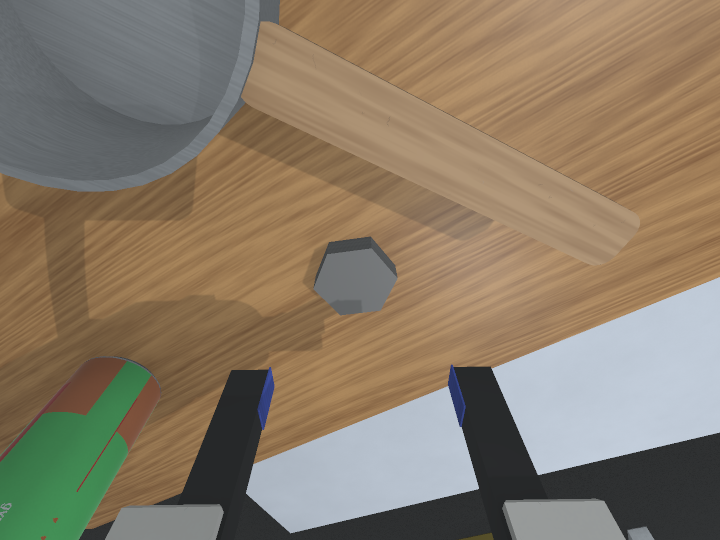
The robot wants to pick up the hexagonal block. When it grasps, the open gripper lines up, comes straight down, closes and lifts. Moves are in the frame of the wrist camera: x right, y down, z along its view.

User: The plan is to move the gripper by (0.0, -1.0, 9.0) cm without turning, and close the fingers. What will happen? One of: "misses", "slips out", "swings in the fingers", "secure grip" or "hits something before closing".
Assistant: misses

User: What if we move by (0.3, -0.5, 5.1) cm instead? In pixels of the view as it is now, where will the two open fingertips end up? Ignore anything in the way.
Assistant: (304, 334) and (428, 333)

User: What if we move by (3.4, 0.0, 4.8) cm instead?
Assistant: (368, 346) and (495, 345)

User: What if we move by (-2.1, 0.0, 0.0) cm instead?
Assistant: (210, 376) and (386, 374)

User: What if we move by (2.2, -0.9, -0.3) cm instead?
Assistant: (337, 352) and (517, 350)

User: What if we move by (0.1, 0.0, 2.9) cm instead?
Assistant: (293, 356) and (435, 354)

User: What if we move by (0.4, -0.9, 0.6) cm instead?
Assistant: (288, 347) and (456, 345)

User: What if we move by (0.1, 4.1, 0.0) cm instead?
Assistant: (276, 498) and (453, 495)

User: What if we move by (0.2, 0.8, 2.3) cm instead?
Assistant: (290, 378) and (438, 376)
